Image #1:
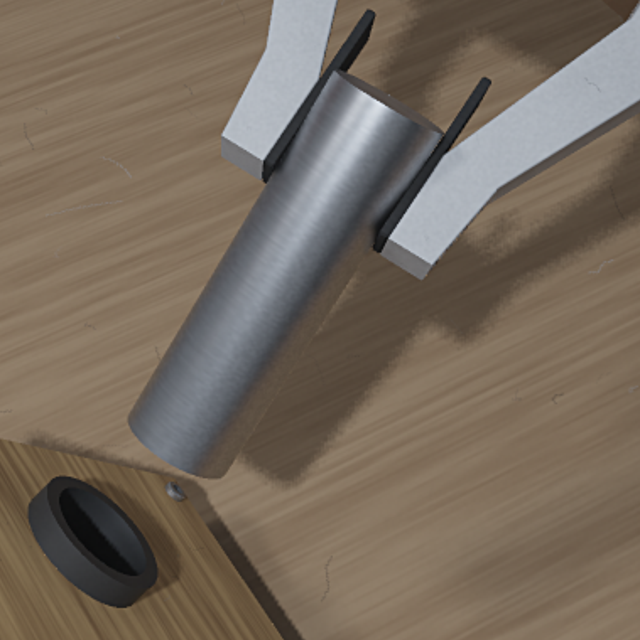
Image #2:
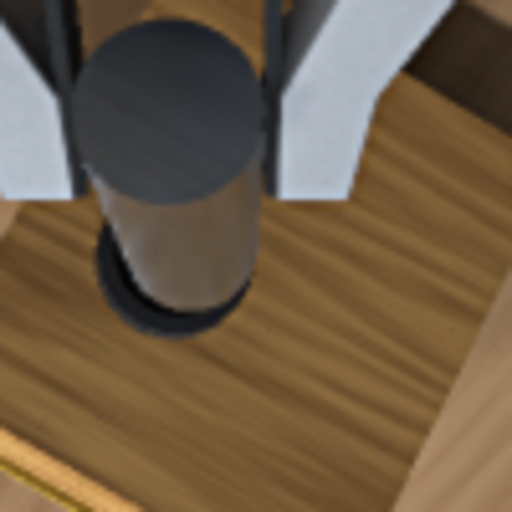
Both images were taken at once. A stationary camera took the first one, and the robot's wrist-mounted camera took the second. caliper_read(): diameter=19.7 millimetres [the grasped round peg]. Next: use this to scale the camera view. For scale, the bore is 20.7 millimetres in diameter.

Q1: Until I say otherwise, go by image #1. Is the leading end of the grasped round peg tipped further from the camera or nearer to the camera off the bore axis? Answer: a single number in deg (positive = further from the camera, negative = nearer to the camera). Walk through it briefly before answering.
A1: If it were straight, the grasped round peg would be seen about 71° from end-on
It's seen about 68° from end-on
Its tail end leans 71 - 68 = 3° nearer to the camera, so its leading end points further from the camera
=> 3

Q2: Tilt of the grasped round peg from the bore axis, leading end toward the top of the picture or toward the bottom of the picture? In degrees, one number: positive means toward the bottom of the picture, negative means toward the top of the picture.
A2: 12

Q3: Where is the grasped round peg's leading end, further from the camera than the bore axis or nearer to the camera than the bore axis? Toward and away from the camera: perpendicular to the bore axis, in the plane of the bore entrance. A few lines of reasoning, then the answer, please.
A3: Image #1: leading end at (177, 443), bore at (103, 530)
Image #2: leading end at (191, 245), bore at (177, 255)
Let g be the gap along the axis, d the offset away from image #1's camera, and s the offset downward in image #1
s ≈ -1.7 mm
In image #1 it looks 19.6 mm out along the axis: 0.91 g + 0.41 d = 19.6
In image #2 it looks 2.5 mm out along the axis: 0.3 g + 0.8 d + 0.52 s = 2.5
Solving: g = 23.6 mm, d = -4.6 mm
=> Nearer
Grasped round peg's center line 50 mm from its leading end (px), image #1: (330, 196)
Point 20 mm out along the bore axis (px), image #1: (177, 457)
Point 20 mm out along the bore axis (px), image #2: (198, 223)
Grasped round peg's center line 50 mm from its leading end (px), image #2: (176, 156)
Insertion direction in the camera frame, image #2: [-0.21, 0.23, 0.95]
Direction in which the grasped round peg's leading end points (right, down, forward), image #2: [0.01, 0.19, 0.98]
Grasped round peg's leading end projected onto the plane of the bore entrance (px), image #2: (166, 281)
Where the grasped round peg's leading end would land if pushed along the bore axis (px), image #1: (89, 531)

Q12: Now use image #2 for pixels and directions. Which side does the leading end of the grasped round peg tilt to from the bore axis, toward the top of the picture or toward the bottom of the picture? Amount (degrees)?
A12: Up, 3 degrees
